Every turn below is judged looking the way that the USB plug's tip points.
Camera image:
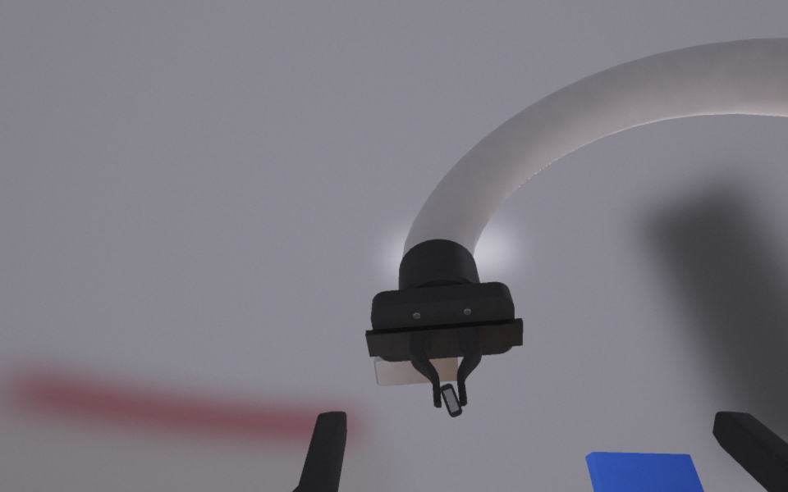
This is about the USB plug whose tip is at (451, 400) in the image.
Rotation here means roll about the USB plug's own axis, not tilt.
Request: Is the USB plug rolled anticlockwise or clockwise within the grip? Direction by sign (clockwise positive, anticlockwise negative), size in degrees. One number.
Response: 16.6
